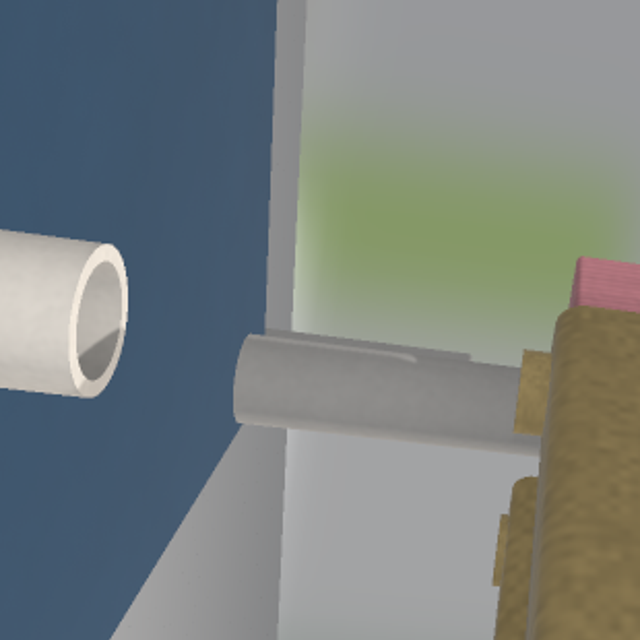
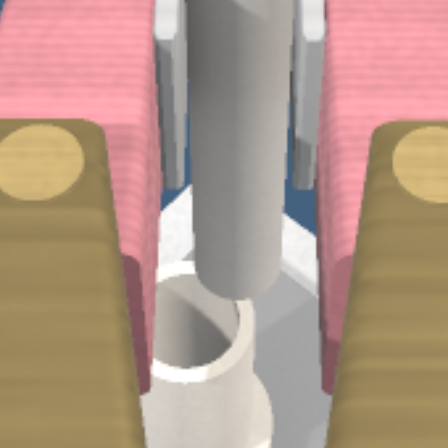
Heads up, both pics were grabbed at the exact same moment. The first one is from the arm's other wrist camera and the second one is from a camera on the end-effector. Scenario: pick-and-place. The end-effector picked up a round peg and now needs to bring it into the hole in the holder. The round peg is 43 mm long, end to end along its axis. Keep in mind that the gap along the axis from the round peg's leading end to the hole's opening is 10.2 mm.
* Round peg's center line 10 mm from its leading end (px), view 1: (375, 393)
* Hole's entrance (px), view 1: (100, 321)
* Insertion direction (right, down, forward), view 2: [-0.02, 0.68, 0.73]
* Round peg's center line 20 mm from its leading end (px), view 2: (238, 114)
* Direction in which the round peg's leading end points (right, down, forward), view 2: [-0.02, 0.68, 0.73]
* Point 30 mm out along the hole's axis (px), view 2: (178, 113)
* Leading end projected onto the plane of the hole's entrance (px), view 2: (237, 322)
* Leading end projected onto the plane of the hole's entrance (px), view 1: (108, 361)
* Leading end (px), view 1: (245, 378)
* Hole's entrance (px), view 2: (187, 319)
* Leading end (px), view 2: (237, 261)
